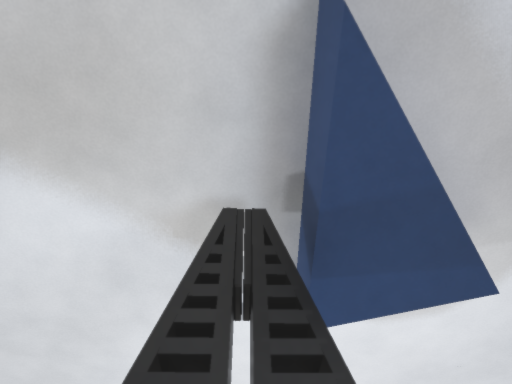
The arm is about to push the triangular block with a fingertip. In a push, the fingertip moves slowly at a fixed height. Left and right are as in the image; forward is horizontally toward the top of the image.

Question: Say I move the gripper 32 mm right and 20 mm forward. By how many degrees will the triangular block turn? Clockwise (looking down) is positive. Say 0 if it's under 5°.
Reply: 19

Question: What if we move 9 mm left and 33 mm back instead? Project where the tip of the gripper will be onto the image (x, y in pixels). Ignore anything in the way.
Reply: (221, 290)

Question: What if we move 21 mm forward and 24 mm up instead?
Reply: (240, 228)
